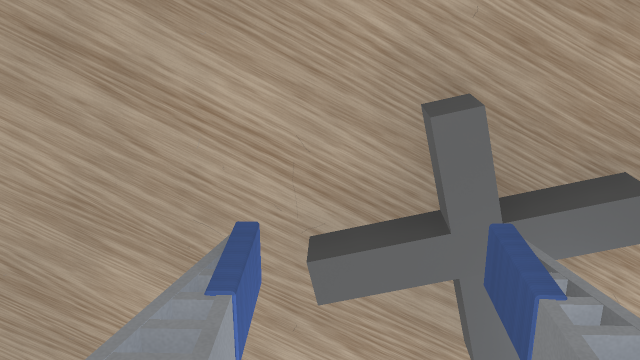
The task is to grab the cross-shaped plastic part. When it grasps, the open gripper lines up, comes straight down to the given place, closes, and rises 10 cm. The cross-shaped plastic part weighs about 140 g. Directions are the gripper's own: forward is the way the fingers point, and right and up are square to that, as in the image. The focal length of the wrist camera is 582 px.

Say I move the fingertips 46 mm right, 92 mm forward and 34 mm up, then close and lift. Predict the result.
A finger catches its edge, and pushes it aside.

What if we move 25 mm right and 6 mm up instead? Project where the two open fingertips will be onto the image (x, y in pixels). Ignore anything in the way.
(349, 235) and (578, 238)
